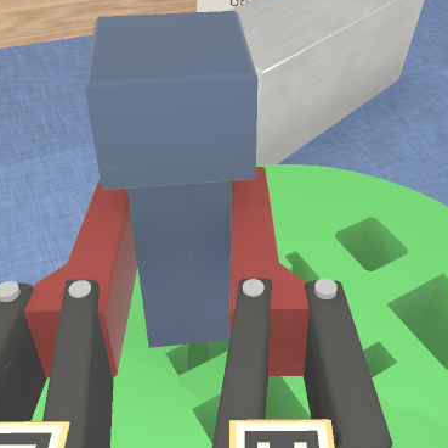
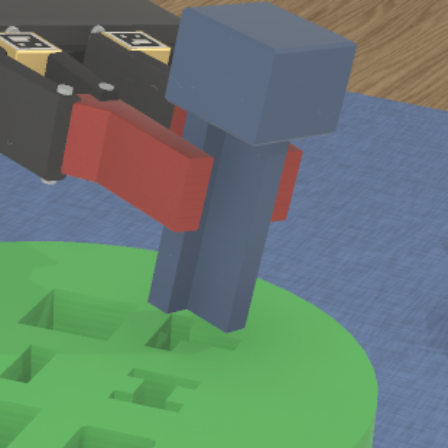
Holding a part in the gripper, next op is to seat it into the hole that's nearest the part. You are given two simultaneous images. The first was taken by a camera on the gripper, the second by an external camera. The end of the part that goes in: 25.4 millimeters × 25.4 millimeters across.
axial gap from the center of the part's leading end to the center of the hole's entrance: 8 mm
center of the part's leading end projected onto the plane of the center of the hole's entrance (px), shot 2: (204, 336)
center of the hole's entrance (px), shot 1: (194, 326)
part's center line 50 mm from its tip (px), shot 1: (180, 186)
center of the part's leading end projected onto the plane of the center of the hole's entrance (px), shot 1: (188, 325)
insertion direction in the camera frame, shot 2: [-0.08, 0.90, 0.44]
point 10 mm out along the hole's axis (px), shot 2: (200, 307)
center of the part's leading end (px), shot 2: (205, 312)
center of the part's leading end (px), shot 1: (189, 311)

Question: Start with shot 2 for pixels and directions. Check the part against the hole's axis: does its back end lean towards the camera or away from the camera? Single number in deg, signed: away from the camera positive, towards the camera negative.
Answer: -1

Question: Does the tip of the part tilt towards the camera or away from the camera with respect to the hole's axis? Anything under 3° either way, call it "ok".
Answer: ok

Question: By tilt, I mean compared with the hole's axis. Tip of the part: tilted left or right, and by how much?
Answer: Left by 8°

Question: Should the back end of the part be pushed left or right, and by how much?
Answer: Left, 8°

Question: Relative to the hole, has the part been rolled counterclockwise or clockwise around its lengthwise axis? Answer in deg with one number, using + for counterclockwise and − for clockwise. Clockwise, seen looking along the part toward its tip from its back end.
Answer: -26
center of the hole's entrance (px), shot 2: (198, 337)

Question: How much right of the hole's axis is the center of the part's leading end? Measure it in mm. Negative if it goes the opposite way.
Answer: +2

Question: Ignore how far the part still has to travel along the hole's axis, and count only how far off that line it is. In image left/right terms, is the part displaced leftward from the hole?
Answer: No
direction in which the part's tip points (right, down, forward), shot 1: [0.00, 0.80, 0.60]
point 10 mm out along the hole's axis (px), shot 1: (196, 308)

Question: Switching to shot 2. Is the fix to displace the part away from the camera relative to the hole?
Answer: No

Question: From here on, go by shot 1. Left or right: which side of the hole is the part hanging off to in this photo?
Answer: left

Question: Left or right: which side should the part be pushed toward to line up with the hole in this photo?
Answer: right

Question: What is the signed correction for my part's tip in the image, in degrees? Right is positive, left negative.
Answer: -6°

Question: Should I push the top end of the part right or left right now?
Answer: Right
